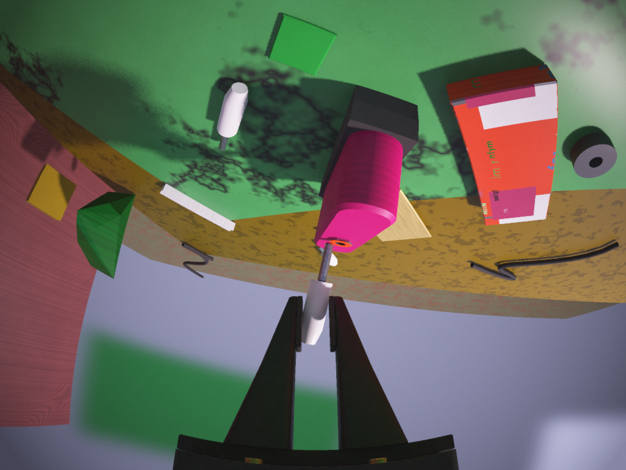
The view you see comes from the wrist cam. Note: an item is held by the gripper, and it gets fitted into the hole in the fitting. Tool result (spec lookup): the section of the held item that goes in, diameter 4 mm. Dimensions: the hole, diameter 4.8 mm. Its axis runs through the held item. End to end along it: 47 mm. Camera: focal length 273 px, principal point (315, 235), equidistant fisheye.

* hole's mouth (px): (340, 243)
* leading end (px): (329, 243)
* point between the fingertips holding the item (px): (315, 300)
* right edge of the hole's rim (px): (345, 244)
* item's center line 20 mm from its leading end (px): (320, 285)
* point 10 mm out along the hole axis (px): (336, 265)
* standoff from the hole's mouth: 0 mm
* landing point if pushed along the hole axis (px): (329, 242)
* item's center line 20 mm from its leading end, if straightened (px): (321, 285)
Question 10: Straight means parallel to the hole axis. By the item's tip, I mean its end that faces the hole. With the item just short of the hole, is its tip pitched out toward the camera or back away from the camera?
Out toward the camera
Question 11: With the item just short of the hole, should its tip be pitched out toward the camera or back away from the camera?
Back away from the camera
